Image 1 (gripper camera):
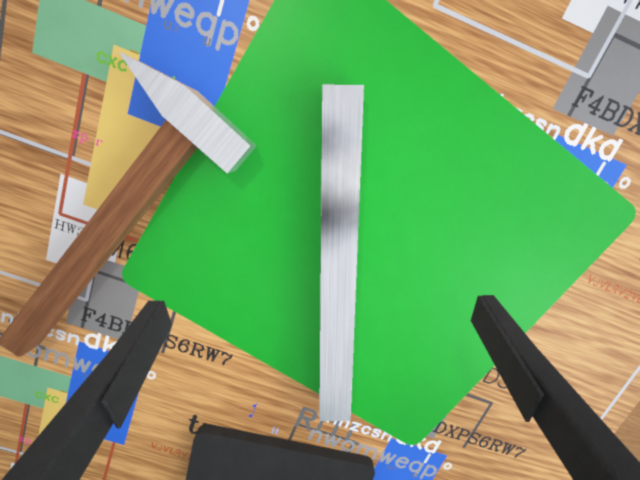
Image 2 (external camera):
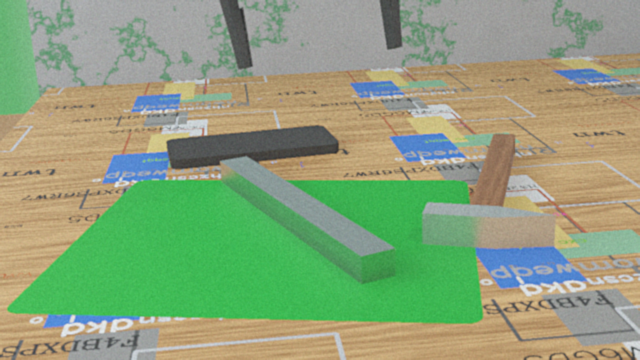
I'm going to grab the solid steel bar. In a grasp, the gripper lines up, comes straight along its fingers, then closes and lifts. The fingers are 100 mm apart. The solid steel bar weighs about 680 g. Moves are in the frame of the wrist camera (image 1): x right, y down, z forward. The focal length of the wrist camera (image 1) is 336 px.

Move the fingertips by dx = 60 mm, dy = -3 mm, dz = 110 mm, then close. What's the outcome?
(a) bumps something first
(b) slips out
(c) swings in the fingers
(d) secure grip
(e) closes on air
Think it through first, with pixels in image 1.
Open fingertips: [335, 271] and [488, 268]
Their height above the table: 9 mm
Way in: a finger hits the solid steel bar at [328, 286].
Answer: a

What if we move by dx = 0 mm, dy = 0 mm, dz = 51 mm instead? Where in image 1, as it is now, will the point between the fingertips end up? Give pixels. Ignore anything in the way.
[320, 288]

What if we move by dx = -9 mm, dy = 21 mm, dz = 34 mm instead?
[300, 343]

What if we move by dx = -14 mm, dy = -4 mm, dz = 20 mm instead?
[285, 289]

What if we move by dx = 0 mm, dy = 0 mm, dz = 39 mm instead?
[320, 292]

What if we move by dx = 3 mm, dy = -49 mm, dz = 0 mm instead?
[330, 160]

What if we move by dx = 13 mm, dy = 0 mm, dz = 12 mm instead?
[357, 303]

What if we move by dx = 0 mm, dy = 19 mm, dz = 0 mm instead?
[321, 367]

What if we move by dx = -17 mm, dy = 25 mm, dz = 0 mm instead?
[268, 387]
